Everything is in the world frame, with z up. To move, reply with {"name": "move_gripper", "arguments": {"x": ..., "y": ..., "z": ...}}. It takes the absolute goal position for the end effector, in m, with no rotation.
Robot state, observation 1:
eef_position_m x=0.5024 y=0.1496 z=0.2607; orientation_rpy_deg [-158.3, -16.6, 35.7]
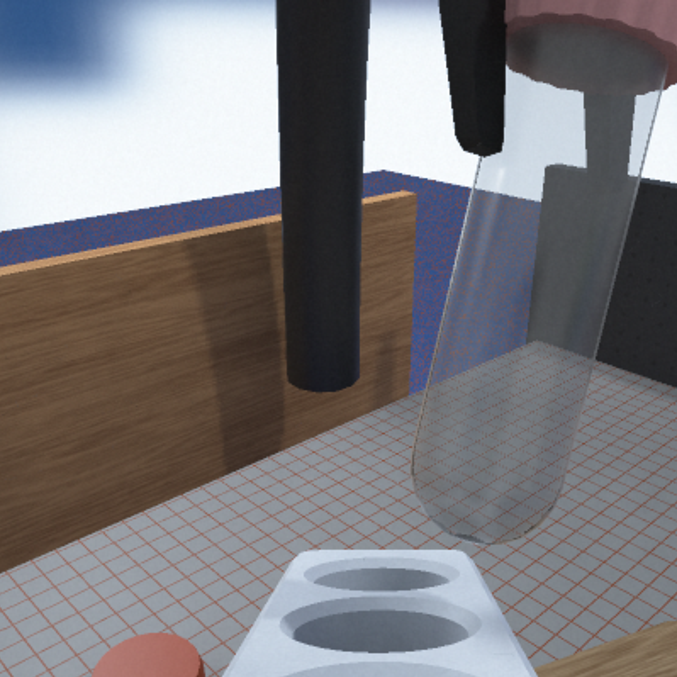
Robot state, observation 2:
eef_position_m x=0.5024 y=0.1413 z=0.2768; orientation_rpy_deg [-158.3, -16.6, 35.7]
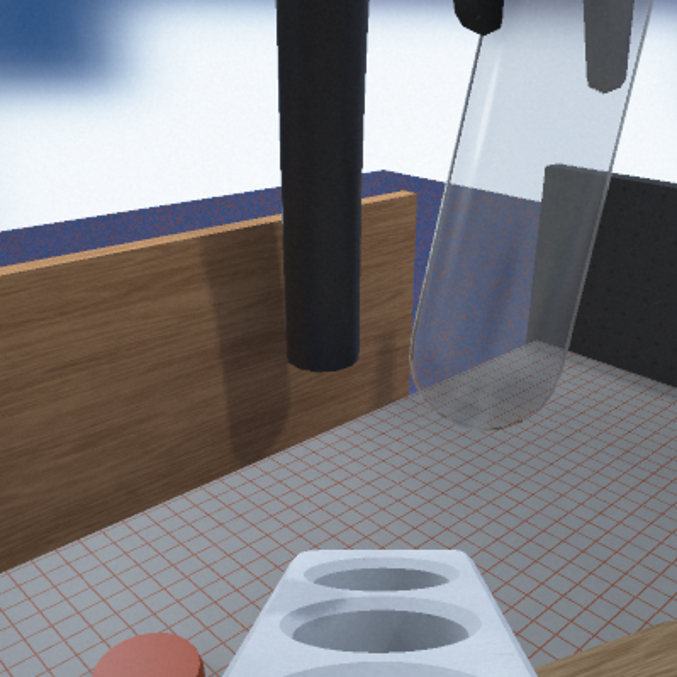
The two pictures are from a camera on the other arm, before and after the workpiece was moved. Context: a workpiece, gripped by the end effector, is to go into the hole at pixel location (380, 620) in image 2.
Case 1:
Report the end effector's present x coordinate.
0.5024 m

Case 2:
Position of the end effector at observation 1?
x=0.5024 y=0.1496 z=0.2607
